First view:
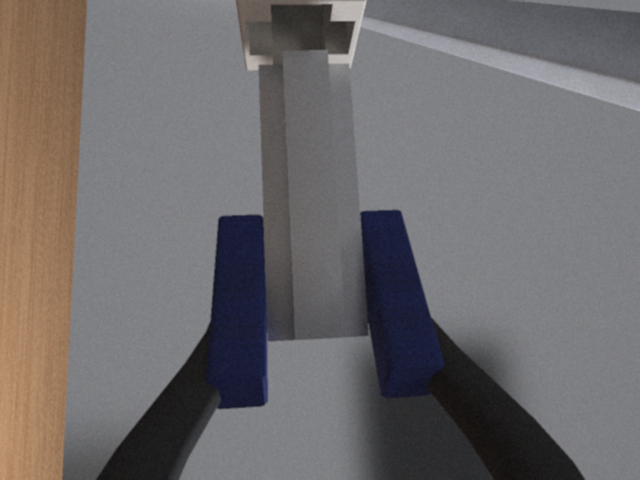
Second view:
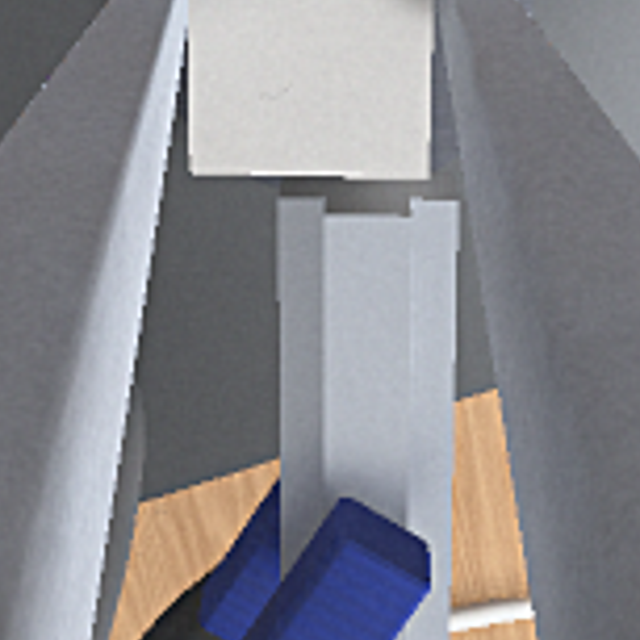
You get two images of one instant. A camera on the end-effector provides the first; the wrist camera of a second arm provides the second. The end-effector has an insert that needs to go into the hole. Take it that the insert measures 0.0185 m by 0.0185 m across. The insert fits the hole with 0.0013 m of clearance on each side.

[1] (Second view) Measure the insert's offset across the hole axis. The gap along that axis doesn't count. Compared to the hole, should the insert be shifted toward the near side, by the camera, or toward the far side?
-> Toward the far side, 0.8 mm.
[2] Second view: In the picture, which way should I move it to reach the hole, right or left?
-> left
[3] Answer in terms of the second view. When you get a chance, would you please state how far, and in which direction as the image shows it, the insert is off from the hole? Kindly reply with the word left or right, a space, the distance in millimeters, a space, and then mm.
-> right 5.8 mm
